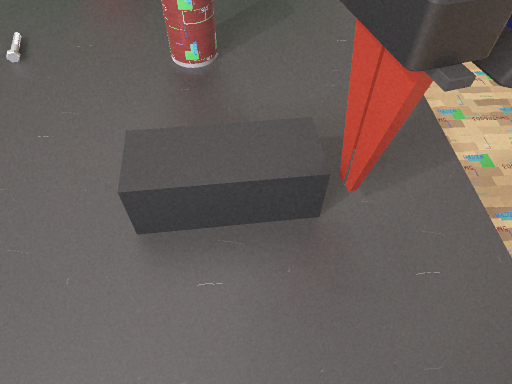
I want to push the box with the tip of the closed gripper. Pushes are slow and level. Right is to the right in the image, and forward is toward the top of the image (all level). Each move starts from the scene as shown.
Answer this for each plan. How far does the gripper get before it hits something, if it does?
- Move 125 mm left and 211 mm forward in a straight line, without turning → About 36 mm
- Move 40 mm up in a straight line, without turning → All the way
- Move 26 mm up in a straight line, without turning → All the way
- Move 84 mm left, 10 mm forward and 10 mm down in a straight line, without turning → About 15 mm
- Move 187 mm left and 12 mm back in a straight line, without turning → About 15 mm
